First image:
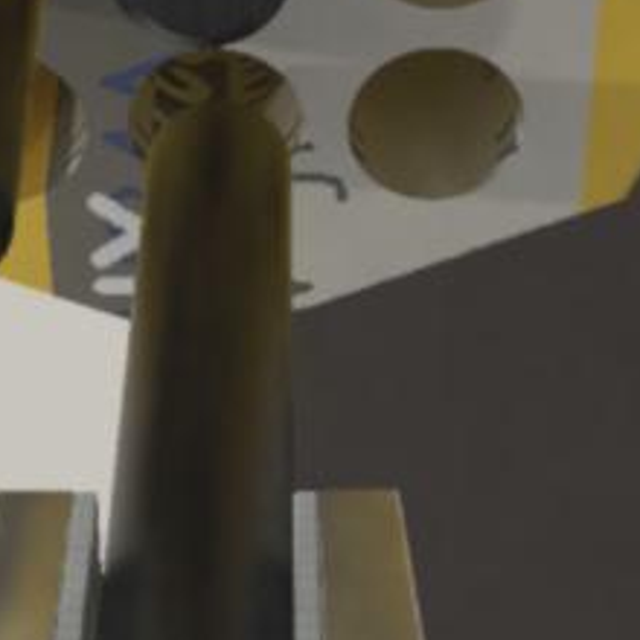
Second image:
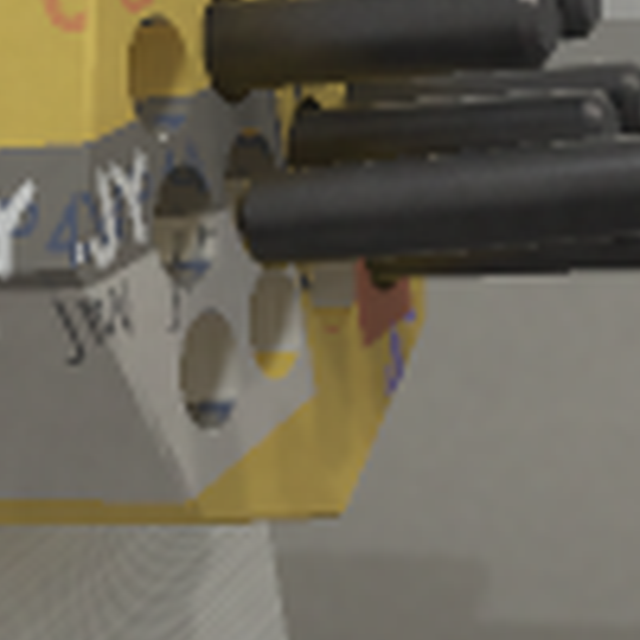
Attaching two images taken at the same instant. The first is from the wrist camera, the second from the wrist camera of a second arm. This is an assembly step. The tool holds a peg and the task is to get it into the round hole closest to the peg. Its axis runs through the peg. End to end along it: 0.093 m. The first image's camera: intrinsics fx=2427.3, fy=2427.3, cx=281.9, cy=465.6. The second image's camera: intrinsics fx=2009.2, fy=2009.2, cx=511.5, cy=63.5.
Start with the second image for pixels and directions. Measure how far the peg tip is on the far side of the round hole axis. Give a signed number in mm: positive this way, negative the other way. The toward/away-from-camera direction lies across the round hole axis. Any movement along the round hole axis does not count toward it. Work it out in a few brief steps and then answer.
The second image: tip at x=249, y=221, round hole at x=185, y=225
The first image: tip at x=220, y=158, round hole at x=216, y=126
Let g be the gap along the axis, d the offset away from the second image's camera, and s the offset downward in the second image
s ≈ -0.1 mm
In the second image it looks 8.9 mm out along the axis: 0.87 g + 0.49 d = 8.9
In the first image it looks 3.0 mm out along the axis: 0.52 g - 0.83 d + 0.19 s = 3.0
Solving: g = 9.1 mm, d = 2.0 mm
=> +2.0
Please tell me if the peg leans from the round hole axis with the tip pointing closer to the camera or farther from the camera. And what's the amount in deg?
closer, 7°
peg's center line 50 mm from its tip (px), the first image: x=206, y=433
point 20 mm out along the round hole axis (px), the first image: x=214, y=241
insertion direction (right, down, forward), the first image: [-0.01, -0.64, 0.77]
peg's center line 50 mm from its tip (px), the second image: x=595, y=189
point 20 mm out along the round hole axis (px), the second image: x=312, y=219
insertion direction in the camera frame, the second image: [-0.94, 0.07, 0.34]
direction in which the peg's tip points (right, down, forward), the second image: [-0.97, 0.11, 0.23]
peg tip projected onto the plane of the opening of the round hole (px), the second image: x=192, y=224
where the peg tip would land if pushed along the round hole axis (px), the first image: x=220, y=108
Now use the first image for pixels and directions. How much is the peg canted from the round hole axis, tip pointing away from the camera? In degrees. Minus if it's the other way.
+7
